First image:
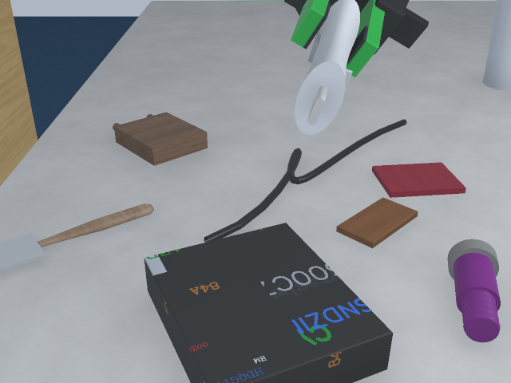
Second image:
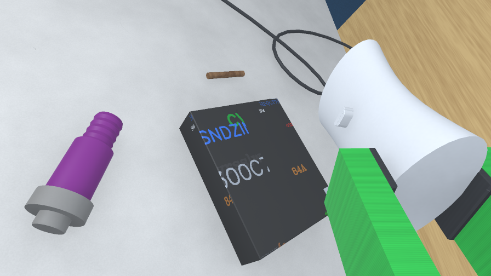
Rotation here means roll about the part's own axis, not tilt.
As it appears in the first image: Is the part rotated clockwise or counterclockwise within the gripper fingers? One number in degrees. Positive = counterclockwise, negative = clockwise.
13
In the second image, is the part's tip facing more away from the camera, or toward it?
Away
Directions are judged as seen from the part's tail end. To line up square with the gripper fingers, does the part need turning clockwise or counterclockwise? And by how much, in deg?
13° counterclockwise
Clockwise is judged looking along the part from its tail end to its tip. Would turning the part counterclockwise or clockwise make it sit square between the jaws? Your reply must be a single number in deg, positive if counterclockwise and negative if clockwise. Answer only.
13
